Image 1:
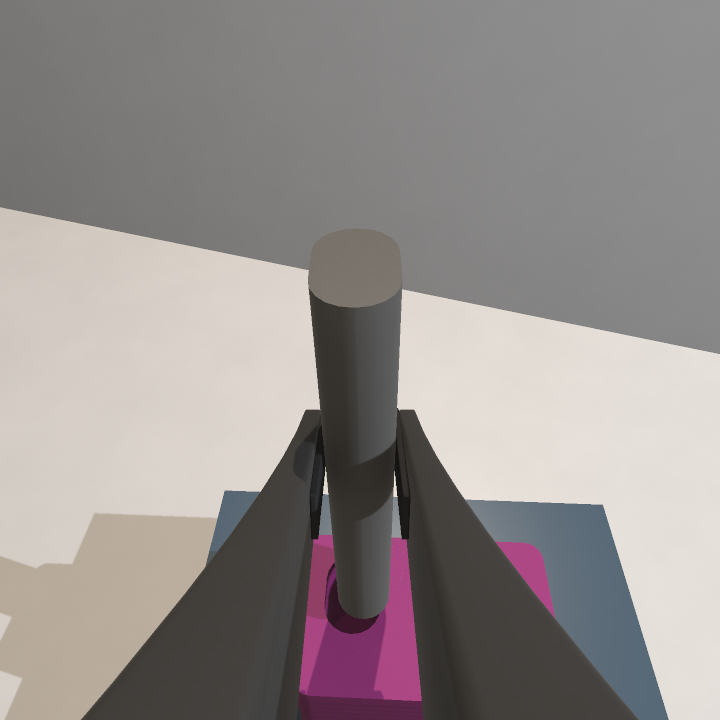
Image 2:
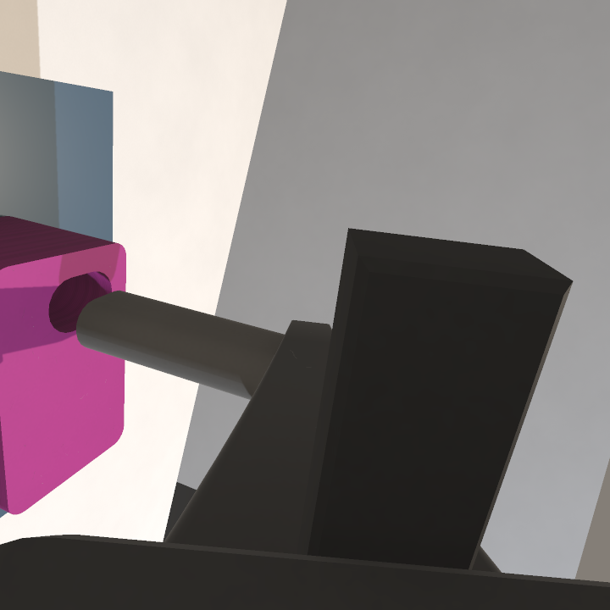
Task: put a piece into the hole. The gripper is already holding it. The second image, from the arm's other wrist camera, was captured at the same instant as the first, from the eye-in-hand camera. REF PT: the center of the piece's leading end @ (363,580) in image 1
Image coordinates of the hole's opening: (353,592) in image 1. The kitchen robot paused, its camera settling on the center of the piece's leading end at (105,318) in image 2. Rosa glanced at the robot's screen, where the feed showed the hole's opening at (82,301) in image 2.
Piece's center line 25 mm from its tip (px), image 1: (362,534)
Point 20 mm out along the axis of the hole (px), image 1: (352,559)
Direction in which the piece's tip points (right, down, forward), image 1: [0.02, 0.73, 0.69]
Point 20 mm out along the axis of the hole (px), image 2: (139,318)
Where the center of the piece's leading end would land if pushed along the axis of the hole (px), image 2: (82,311)
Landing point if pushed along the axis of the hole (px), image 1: (363,593)
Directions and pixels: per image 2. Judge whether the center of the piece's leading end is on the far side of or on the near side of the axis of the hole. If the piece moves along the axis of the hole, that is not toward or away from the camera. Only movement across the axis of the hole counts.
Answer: Far side
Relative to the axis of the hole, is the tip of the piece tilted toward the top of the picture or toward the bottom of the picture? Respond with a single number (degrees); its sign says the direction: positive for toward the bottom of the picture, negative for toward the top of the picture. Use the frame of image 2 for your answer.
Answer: 1
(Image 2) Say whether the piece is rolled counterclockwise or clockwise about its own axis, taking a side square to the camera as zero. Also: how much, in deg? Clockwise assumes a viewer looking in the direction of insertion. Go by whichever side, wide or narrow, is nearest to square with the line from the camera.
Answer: 31° counterclockwise
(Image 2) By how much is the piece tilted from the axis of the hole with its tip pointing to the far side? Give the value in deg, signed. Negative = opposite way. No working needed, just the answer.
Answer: 0
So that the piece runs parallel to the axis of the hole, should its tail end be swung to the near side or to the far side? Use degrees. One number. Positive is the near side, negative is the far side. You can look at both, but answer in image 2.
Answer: 0
